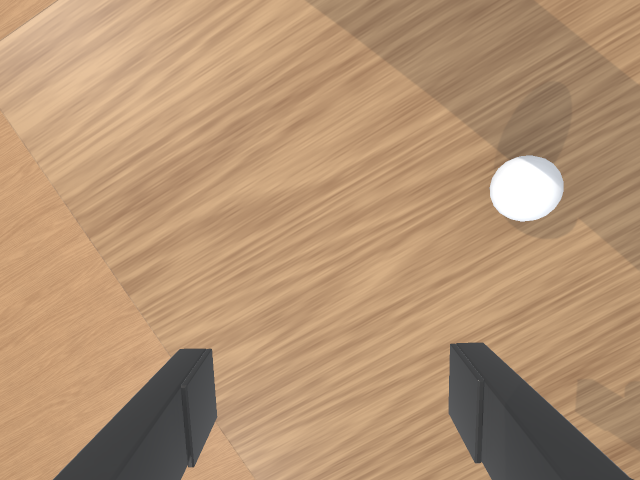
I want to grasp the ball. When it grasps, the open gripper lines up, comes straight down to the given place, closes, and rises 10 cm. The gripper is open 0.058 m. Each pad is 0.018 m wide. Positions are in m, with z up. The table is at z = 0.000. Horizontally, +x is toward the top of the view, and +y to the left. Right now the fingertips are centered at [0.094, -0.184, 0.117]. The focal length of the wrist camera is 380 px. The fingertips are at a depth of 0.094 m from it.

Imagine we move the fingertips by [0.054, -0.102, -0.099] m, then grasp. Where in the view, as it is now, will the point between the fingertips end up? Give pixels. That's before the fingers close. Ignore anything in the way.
[542, 169]

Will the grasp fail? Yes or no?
No
